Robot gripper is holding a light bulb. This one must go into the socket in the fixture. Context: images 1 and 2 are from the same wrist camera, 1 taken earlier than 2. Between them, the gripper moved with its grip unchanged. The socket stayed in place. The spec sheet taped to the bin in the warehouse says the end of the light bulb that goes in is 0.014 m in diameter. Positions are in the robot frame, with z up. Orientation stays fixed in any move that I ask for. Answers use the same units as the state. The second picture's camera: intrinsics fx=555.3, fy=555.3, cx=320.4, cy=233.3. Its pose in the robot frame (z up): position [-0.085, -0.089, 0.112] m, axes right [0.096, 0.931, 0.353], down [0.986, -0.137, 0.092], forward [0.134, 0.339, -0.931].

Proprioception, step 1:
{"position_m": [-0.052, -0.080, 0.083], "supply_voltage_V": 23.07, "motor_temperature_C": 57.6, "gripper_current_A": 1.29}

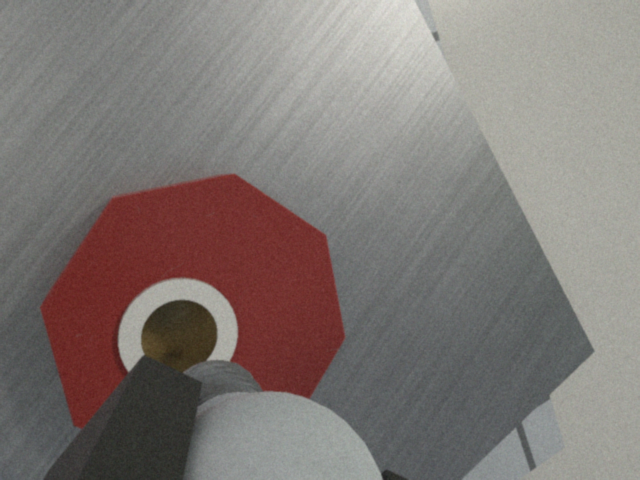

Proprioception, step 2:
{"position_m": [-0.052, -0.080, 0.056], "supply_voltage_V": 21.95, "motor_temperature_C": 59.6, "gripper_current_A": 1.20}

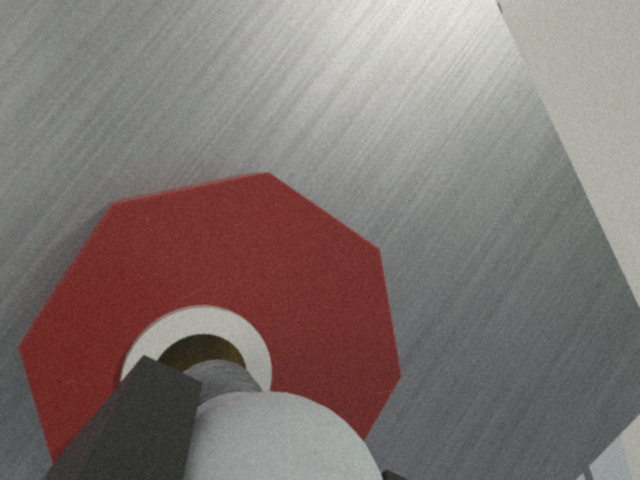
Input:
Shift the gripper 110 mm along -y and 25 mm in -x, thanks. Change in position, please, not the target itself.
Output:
[-0.025, -0.110, 0.000]

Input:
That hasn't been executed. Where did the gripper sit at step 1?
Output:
[-0.052, -0.080, 0.083]
